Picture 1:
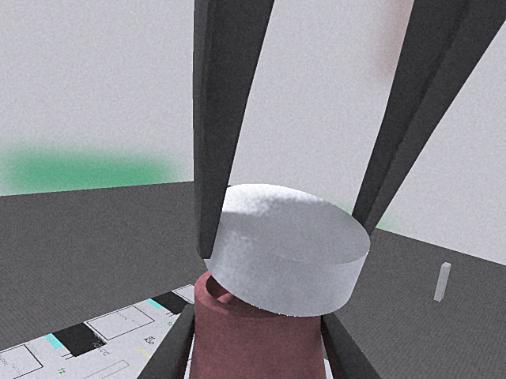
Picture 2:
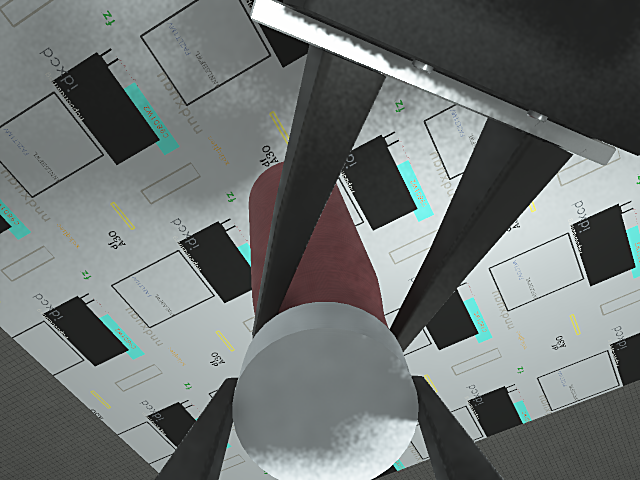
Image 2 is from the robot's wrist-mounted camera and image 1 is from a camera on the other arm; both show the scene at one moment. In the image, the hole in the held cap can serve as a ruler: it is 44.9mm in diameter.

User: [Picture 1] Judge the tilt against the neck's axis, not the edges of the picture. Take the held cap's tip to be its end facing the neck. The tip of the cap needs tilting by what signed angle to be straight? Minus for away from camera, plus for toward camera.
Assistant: +11°

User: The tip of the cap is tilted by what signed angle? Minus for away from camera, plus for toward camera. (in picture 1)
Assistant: -11°

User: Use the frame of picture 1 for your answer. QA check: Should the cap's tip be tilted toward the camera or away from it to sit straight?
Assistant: The tip should be tilted 11° toward the camera.

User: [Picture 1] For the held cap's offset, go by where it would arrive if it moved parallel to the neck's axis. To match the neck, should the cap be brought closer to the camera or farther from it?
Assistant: Farther

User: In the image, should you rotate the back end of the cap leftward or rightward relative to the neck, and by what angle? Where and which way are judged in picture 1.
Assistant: Leftward, 13°

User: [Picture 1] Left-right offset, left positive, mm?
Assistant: -6.7 mm
